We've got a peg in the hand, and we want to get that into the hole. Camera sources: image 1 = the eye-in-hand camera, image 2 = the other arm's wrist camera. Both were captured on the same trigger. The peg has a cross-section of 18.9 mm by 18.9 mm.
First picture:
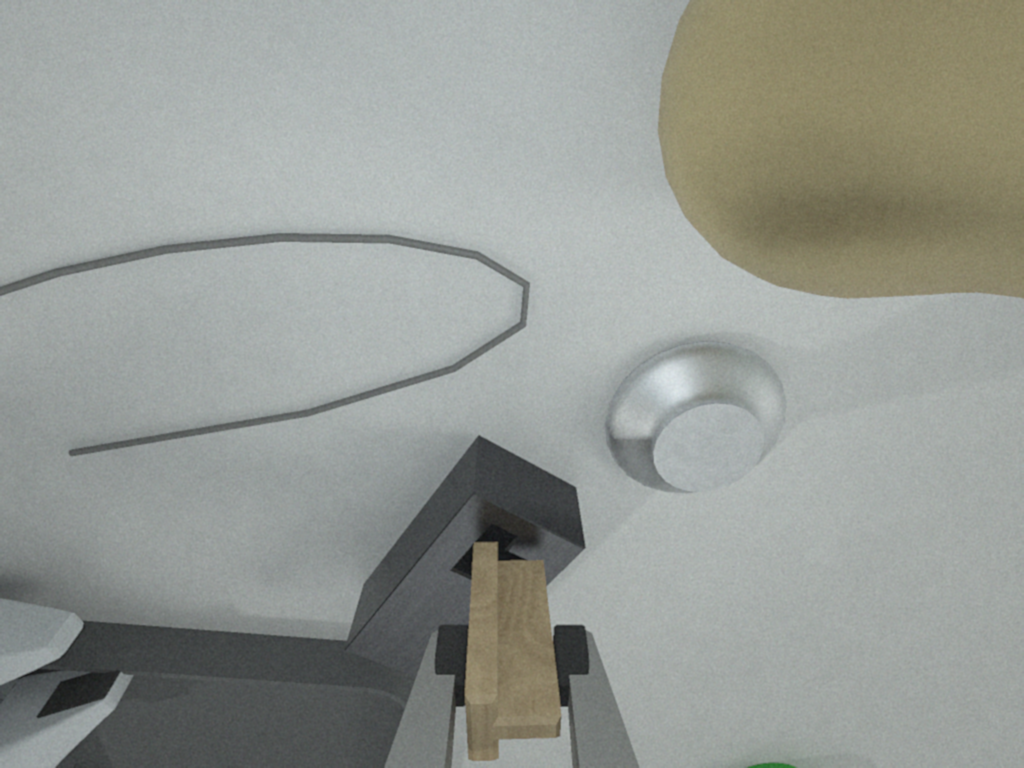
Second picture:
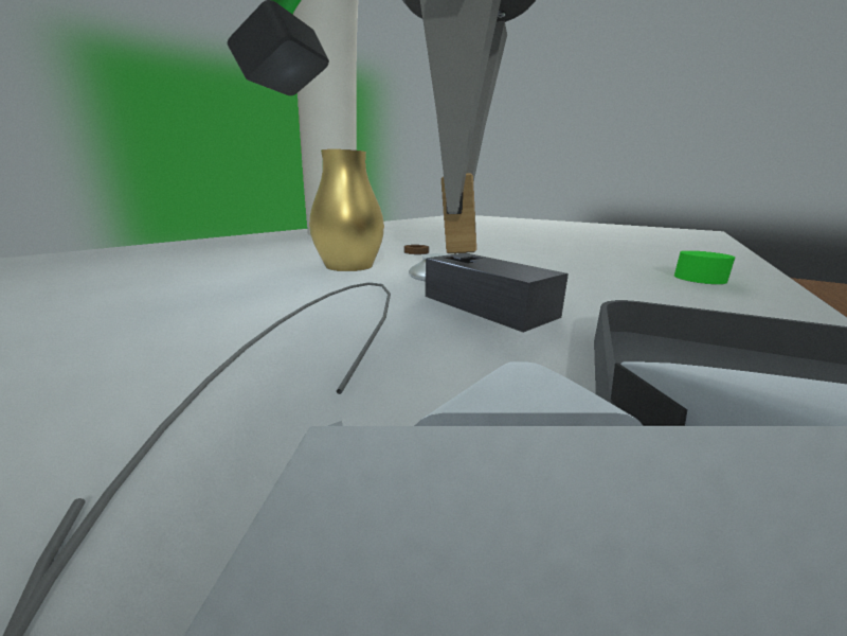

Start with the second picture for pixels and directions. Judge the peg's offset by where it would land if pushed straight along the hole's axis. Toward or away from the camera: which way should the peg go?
Toward the camera
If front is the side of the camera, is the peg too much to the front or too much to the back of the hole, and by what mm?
Too much to the back, 2.2 mm.
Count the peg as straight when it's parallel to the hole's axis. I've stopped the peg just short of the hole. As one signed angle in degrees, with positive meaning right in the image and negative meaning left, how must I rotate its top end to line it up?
7°
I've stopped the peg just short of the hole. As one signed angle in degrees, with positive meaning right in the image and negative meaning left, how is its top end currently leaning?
-7°
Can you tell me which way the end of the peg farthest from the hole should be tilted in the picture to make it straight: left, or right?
Right
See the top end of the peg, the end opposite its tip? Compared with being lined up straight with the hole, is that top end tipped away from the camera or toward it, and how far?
Away from the camera, 3 degrees.
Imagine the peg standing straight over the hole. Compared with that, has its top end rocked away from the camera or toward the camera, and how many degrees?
Away from the camera, 3 degrees.
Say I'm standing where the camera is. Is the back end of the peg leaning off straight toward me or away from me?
Away
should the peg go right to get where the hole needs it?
yes
